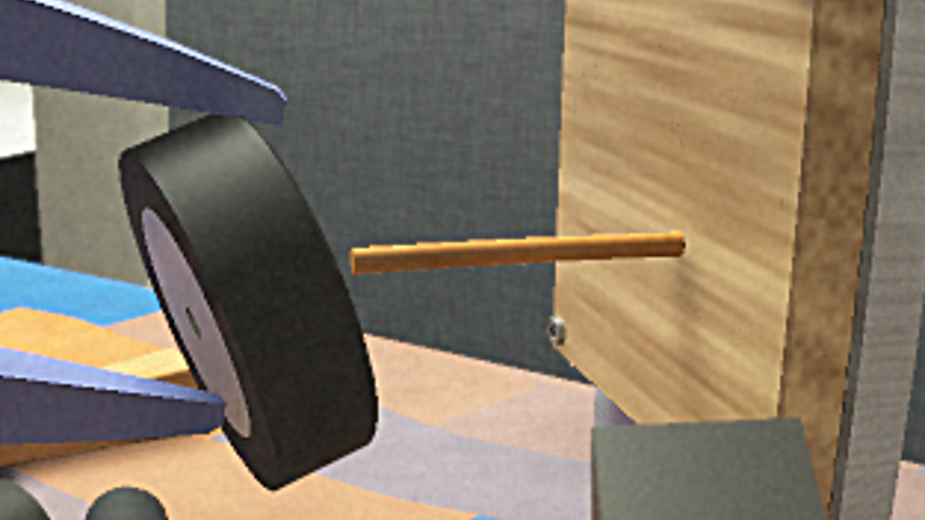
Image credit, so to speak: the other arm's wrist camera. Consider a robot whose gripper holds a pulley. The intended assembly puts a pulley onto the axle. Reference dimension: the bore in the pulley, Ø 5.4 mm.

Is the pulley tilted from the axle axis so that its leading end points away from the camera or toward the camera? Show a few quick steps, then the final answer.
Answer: If it were straight, the pulley would be seen about 83° from end-on
It's seen about 77° from end-on
Its tail end leans 83 - 77 = 6° toward the camera, so its leading end points away from the camera
Answer: Away
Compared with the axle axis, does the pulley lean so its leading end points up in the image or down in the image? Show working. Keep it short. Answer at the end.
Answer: Leading end at (291, 278)
10 mm back along its center line: (232, 305)
If it were straight, that would be at (226, 283)
The difference has a component of 22.2 px down in the image
At about 6.7 px/mm, that's 22.2 / 6.7 = 3.3 mm
Its tail end leans asin(3.3 / 10) = 19° that way, so its leading end points up in the image
Answer: Up
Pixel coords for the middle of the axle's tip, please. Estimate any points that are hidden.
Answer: (352, 261)
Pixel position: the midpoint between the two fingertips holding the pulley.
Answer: (252, 265)
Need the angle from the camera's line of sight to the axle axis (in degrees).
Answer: 80°
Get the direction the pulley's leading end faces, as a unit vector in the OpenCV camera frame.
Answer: [0.83, -0.44, 0.34]
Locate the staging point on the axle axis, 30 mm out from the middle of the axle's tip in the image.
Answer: (155, 277)
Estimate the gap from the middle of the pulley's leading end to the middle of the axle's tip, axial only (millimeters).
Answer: 9.5 mm
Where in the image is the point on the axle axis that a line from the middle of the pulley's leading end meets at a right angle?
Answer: (290, 266)
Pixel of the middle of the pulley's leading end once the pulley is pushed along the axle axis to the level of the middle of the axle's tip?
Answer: (353, 274)
